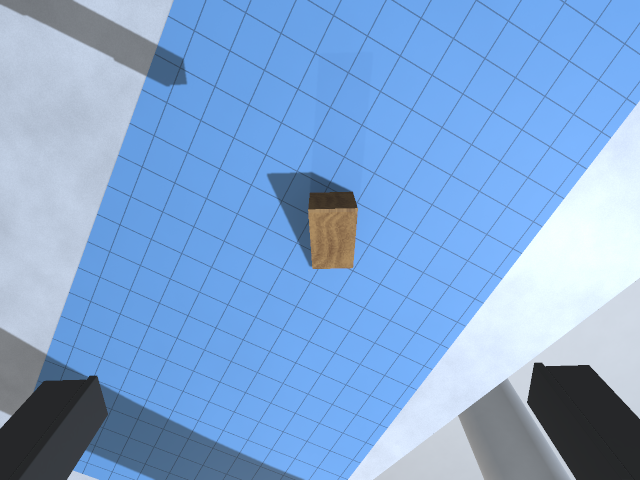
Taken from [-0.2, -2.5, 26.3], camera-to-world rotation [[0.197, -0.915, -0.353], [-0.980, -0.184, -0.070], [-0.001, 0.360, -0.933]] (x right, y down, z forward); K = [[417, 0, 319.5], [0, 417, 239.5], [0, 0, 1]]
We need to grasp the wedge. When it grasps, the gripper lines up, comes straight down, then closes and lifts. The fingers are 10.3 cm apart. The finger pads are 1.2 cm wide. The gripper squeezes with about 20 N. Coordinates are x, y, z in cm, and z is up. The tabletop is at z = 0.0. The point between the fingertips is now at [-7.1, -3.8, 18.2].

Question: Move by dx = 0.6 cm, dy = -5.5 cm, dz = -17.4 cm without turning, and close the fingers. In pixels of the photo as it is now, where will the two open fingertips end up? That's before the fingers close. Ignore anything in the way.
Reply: [323, 208] and [485, 202]

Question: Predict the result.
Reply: A finger hits the wedge on the way in.
